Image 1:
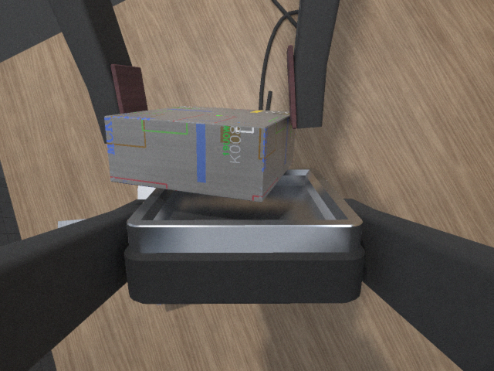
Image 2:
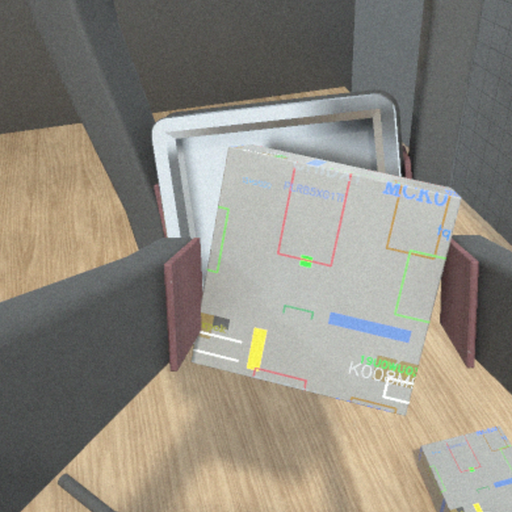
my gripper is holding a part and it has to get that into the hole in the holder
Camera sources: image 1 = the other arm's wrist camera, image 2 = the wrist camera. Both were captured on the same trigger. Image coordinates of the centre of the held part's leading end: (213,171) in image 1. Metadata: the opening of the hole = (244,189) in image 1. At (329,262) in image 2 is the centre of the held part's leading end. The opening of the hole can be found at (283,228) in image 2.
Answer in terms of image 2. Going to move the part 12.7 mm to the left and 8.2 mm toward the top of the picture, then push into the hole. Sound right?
No. Roll the part 18° anticlockwise, as seen from its rear end. Then make that move, and slide it straight in.
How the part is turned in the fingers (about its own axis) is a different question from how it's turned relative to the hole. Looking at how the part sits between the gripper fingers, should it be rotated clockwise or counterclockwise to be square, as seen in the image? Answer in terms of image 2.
Counterclockwise
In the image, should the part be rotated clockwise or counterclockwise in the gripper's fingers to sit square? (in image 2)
counterclockwise
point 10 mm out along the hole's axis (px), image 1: (244,161)
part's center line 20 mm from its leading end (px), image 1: (213,118)
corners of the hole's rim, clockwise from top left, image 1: (183,171), (305,170), (339,216), (149,217)
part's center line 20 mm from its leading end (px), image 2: (319,283)
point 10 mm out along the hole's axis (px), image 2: (276,235)
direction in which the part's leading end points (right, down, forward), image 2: [0.11, -0.16, 0.98]
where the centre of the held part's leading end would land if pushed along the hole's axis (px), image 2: (330,258)
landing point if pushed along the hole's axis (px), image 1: (214,181)
